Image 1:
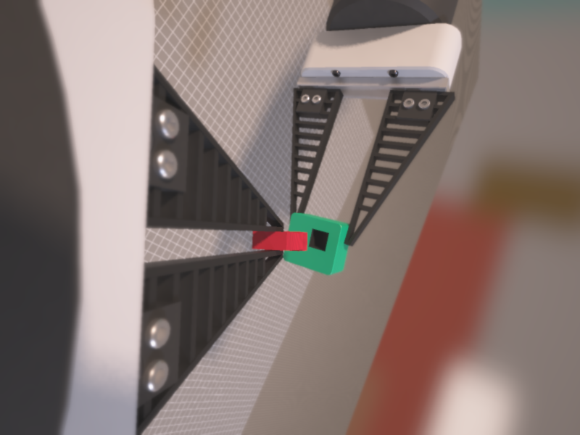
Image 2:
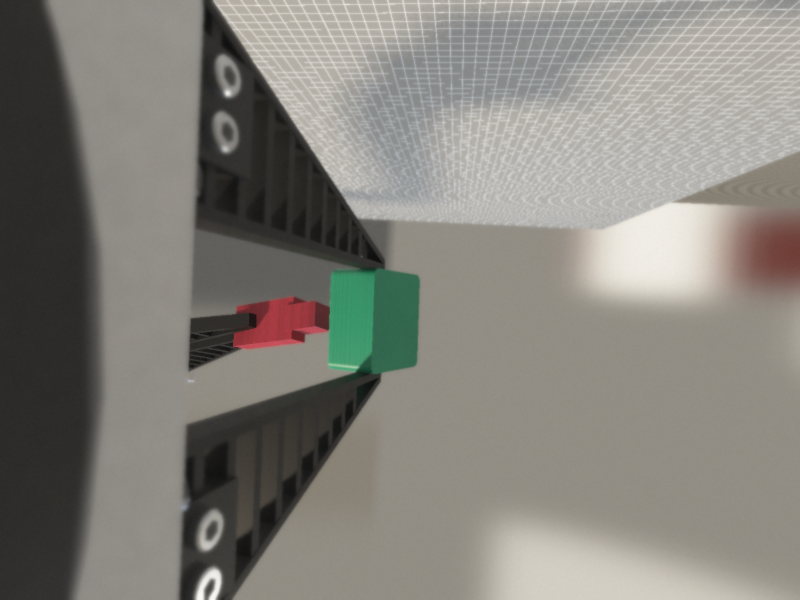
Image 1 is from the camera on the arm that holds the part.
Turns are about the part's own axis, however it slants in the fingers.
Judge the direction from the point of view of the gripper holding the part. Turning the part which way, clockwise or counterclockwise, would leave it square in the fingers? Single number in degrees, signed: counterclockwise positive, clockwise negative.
0
